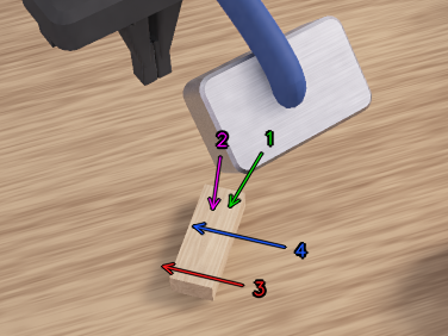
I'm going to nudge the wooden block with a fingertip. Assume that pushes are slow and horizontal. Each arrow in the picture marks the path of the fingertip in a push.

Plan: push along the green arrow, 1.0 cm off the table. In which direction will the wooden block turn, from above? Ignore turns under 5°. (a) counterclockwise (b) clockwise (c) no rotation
c
